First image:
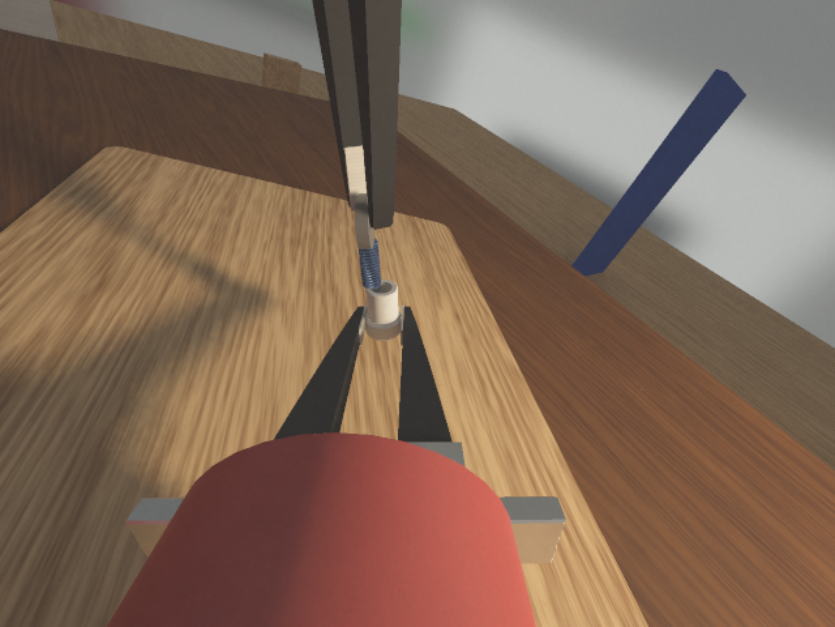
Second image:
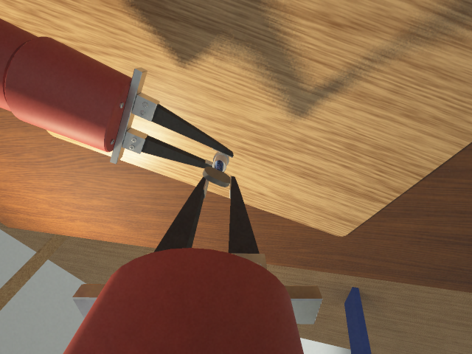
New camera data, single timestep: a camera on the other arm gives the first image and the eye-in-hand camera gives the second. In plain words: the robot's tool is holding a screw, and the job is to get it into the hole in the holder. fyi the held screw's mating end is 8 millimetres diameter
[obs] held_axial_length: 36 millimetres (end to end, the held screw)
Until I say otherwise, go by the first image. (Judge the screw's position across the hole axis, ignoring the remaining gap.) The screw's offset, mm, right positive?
-4.0 mm
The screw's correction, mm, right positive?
4.0 mm
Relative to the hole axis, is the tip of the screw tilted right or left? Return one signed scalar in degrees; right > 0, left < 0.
0.8
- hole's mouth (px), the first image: (381, 287)
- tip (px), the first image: (371, 284)
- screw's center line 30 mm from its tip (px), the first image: (365, 214)
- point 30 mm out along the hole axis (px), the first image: (377, 219)
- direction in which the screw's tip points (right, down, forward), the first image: [0.00, 0.82, 0.58]
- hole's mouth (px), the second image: (219, 166)
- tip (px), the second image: (219, 163)
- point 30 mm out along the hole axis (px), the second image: (215, 181)
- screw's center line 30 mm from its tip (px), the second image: (216, 178)
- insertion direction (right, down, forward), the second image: [0.04, -0.46, 0.89]
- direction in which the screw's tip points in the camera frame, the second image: [0.00, -0.46, 0.89]
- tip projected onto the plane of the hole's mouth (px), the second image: (219, 162)
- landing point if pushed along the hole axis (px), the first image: (372, 289)
